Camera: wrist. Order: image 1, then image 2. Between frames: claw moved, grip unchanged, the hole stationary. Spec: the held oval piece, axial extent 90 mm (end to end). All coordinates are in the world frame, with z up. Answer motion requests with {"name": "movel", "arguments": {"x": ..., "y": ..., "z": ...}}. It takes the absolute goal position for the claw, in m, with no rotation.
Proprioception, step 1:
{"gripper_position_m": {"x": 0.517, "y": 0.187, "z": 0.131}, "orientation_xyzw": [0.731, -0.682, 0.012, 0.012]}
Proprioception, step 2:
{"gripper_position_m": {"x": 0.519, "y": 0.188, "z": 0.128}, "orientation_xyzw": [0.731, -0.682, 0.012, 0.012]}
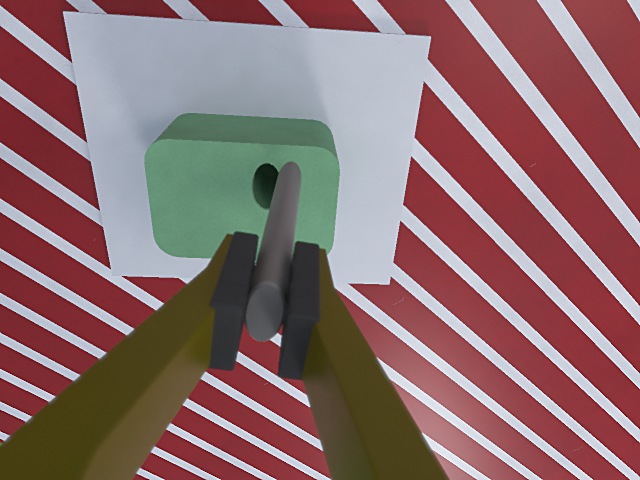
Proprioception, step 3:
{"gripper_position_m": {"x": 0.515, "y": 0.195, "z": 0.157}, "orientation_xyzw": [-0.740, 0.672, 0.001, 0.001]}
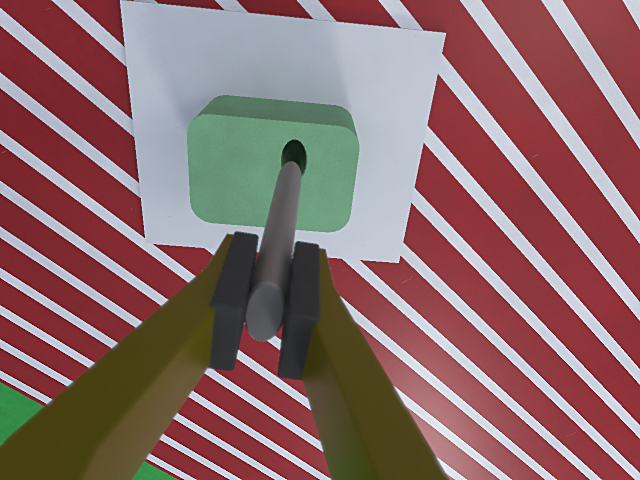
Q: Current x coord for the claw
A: 0.515
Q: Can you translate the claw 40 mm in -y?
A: {"name": "movel", "arguments": {"x": 0.515, "y": 0.155, "z": 0.157}}
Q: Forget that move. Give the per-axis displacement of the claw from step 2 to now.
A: {"x": -0.004, "y": 0.007, "z": 0.029}
